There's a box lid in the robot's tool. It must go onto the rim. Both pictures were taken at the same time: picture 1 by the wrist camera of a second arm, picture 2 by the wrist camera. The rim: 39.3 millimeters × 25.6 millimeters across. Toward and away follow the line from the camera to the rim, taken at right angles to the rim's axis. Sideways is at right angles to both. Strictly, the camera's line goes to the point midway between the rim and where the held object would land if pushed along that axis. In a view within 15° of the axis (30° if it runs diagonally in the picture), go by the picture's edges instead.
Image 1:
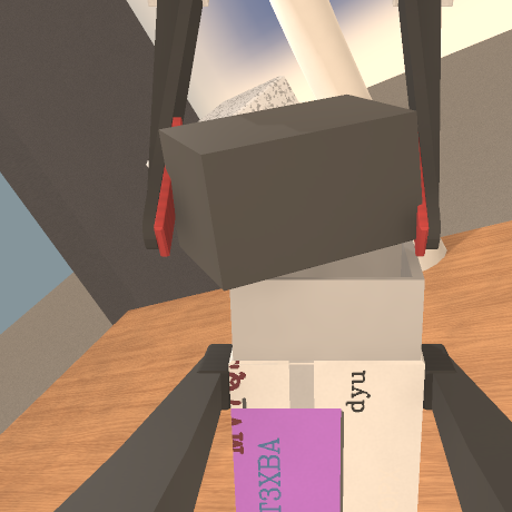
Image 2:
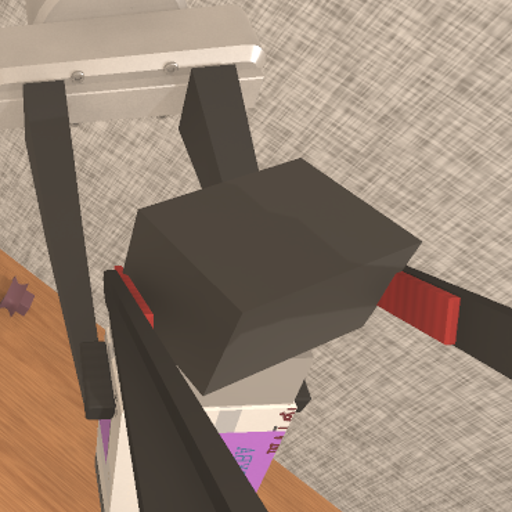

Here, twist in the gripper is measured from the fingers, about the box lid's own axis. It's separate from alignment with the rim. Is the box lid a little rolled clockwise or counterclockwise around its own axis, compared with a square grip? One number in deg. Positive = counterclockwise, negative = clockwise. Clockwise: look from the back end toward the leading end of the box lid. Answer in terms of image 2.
25
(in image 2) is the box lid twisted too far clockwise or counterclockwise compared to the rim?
counterclockwise
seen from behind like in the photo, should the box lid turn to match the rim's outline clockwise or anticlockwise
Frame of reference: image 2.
clockwise
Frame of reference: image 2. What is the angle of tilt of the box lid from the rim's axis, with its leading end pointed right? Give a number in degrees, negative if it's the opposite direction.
-5
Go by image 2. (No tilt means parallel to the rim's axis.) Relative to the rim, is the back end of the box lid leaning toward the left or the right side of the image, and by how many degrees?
Toward the right side, 5 degrees
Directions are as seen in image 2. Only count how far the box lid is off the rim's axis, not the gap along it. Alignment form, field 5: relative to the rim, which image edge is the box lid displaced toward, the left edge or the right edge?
Right edge
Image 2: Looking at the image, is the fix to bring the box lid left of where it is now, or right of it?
The fix is to bring it left.
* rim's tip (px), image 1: x=326, y=257
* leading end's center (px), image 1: x=298, y=242
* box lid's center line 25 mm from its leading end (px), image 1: x=284, y=128
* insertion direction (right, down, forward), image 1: [0.00, 0.93, 0.37]
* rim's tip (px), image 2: x=205, y=317
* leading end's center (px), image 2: x=235, y=310
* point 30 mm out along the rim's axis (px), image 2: x=229, y=222
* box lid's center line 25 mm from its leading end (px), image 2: x=272, y=230
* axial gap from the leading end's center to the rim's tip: 3 mm
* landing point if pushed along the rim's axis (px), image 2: x=233, y=318
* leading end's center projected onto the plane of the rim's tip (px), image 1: x=298, y=255
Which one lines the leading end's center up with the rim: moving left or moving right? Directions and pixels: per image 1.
right
